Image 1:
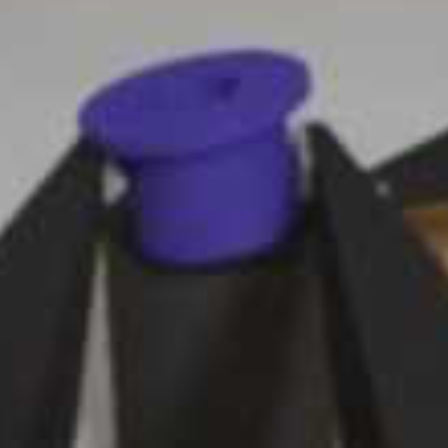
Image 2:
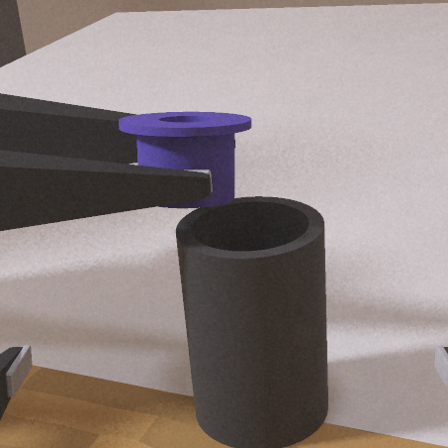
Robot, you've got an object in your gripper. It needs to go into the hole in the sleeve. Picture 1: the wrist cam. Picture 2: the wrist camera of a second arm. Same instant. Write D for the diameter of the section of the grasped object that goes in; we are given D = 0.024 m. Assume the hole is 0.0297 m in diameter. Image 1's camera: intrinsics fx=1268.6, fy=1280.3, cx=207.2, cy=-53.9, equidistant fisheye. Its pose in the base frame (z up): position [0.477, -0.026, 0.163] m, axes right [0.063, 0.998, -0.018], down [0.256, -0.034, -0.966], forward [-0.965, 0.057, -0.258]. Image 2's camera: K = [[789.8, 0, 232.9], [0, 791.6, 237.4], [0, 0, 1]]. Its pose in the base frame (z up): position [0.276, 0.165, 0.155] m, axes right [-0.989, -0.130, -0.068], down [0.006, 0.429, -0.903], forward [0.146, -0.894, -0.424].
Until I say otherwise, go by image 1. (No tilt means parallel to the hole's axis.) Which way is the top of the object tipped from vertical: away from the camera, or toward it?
away
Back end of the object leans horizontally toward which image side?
Left
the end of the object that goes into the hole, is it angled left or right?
right
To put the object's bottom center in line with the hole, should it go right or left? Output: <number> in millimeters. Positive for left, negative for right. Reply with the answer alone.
-0.2
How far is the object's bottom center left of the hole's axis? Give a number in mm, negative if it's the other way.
0.2
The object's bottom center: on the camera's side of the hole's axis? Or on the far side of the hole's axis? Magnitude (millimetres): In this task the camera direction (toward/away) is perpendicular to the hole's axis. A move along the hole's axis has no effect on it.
camera's side, 15.6 mm
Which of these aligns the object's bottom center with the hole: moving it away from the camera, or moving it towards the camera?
away
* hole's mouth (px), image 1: (221, 215)
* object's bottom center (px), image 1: (220, 220)
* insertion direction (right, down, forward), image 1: [0.02, 0.97, 0.26]
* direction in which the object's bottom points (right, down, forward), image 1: [0.20, 0.95, 0.22]
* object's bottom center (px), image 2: (187, 197)
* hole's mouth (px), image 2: (249, 224)
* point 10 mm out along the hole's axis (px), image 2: (247, 187)
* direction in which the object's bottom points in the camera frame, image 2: [0.00, 0.96, 0.26]
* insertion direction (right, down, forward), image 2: [0.07, 0.90, 0.42]
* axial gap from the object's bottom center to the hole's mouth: 7.1 mm
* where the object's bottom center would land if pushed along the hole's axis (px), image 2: (189, 223)
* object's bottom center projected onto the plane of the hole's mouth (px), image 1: (220, 264)
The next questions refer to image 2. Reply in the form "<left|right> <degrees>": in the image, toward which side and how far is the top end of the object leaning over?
right 4
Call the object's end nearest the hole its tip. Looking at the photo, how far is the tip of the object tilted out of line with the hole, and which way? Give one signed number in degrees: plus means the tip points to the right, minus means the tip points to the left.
-4°
